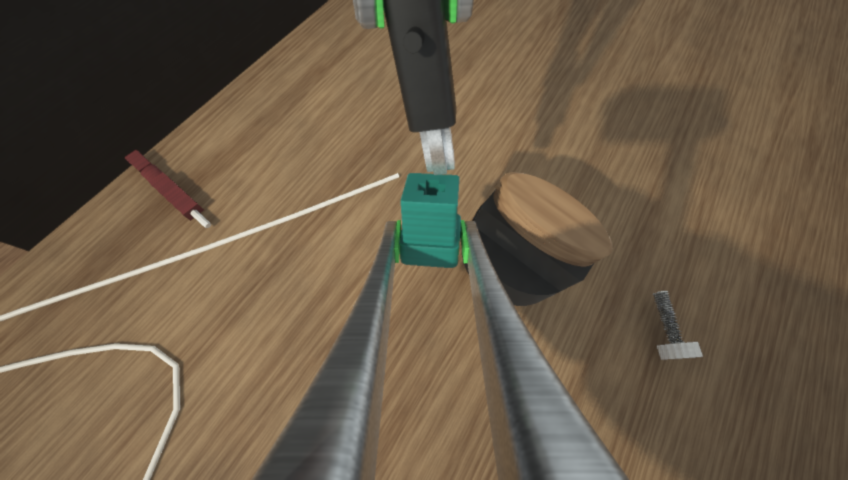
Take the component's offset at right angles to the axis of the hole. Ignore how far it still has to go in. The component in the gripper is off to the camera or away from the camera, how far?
Away from the camera, 2.9 mm.
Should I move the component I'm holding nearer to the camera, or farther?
I should move it nearer.
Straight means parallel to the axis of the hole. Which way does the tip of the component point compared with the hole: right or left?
Right
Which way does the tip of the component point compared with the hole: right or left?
Right
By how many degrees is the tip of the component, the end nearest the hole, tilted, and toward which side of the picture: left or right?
9° to the right
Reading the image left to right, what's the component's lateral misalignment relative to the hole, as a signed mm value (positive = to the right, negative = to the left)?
+3.2 mm
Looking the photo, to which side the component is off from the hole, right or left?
Right
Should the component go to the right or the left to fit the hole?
It should go to the left.
